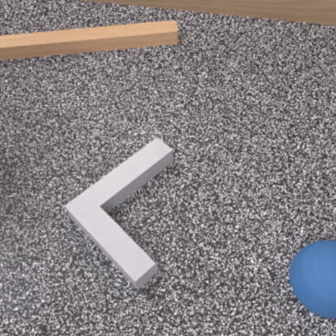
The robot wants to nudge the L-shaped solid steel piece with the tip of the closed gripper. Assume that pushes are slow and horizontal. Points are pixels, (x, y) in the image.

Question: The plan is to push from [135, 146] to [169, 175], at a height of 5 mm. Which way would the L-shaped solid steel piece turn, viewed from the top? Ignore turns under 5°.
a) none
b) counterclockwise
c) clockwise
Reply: c
